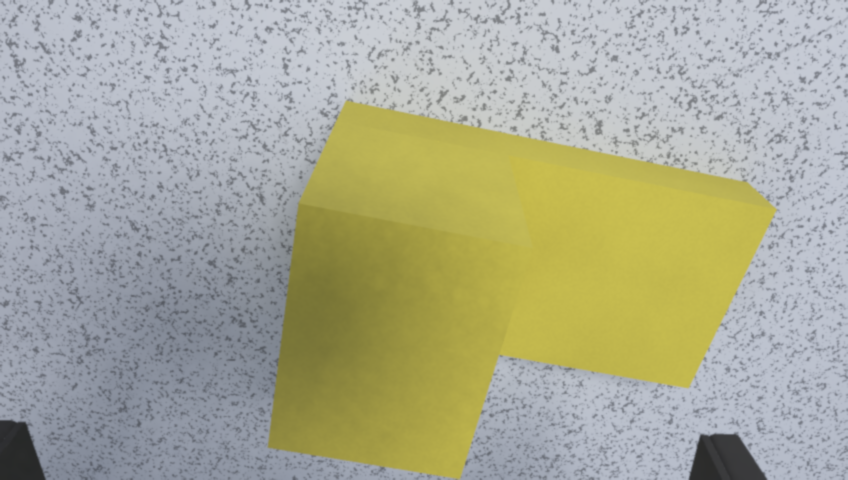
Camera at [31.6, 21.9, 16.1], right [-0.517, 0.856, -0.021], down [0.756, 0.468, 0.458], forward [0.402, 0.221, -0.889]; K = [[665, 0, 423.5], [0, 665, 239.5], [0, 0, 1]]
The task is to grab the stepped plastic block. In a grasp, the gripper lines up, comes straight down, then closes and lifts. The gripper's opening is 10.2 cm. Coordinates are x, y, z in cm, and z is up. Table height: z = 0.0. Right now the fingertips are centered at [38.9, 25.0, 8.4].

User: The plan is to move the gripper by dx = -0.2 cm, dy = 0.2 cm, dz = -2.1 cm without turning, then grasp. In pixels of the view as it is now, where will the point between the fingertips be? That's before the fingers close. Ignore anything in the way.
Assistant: [387, 374]

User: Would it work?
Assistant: No.

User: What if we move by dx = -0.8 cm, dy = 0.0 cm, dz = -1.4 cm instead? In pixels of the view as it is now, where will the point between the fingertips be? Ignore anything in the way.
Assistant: [394, 369]

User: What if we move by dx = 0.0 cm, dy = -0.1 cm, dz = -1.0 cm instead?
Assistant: [363, 417]
